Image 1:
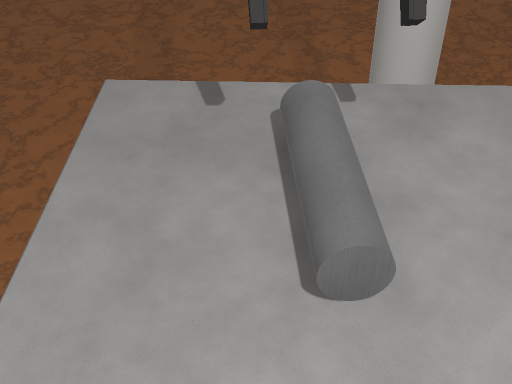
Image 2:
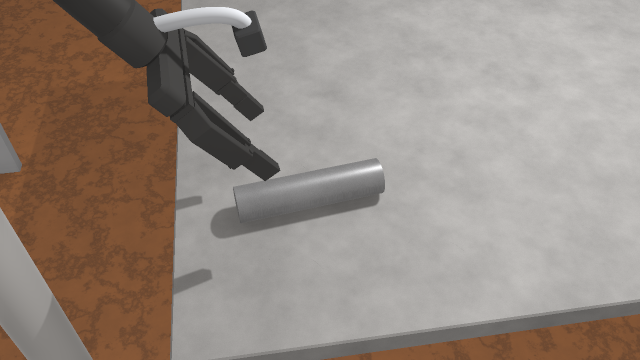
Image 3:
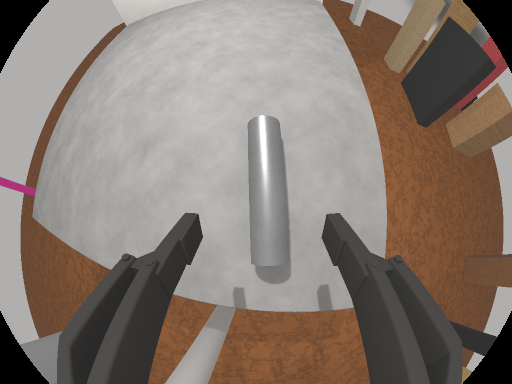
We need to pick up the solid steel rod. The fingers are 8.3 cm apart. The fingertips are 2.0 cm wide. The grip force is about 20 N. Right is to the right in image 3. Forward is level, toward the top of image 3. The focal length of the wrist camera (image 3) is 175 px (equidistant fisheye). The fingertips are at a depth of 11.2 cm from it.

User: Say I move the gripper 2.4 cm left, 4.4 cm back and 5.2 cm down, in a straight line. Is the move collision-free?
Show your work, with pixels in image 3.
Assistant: Path of the gripper's tip: (262, 227) to (237, 272)
Height above the table: 10.1 cm to 4.9 cm
Nothing is in the way.
Answer: Yes
